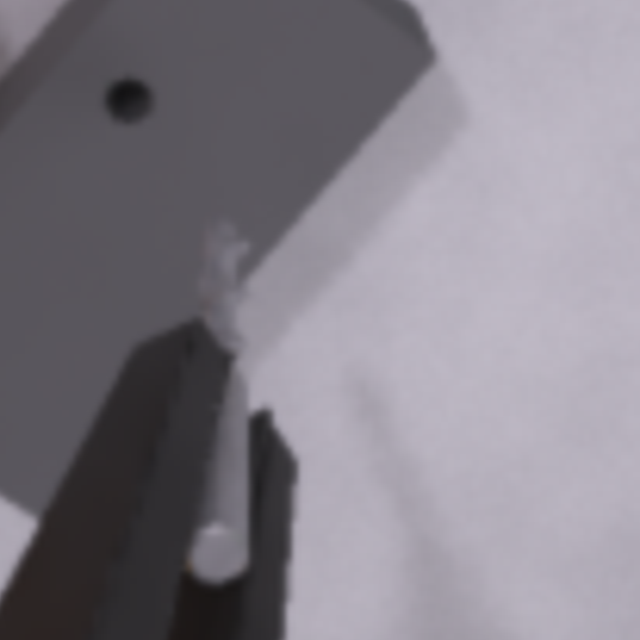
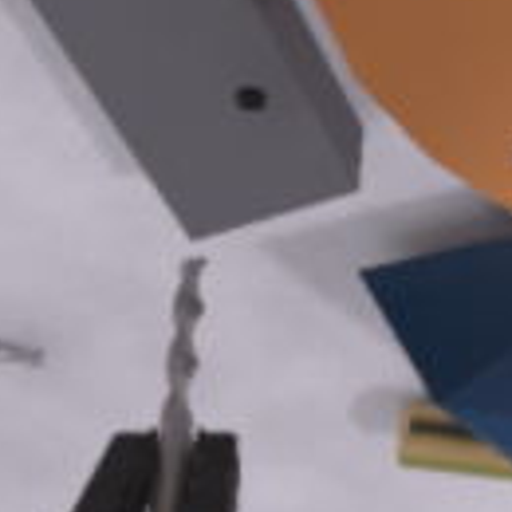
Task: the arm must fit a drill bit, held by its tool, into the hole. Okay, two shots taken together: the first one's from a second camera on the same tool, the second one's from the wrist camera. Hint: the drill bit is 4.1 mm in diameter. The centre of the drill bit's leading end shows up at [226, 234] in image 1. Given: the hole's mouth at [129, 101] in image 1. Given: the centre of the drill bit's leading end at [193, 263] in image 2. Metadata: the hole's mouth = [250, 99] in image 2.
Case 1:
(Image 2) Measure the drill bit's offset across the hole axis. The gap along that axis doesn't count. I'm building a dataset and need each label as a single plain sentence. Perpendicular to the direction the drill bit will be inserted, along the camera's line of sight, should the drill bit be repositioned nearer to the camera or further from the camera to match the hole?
It should be repositioned nearer to the camera.
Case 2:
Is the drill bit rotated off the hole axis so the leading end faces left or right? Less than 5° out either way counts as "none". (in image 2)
none
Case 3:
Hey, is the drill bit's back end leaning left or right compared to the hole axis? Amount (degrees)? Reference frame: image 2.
3° right
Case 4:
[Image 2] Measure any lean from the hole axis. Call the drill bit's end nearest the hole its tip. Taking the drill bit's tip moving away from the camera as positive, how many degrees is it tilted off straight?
4°
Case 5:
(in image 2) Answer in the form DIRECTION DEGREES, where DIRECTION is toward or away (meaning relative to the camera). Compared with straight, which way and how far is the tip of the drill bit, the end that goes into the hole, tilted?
away 4
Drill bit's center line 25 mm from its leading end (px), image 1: [222, 355]
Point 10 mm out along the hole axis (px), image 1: [132, 140]
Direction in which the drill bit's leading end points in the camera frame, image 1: [-0.16, -0.30, 0.94]
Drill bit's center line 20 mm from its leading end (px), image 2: [182, 368]
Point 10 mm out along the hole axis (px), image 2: [242, 142]
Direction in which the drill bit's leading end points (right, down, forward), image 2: [-0.07, -0.62, 0.78]
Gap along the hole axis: 28.6 mm
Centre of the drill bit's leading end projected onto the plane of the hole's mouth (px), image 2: [219, 129]
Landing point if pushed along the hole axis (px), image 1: [206, 115]
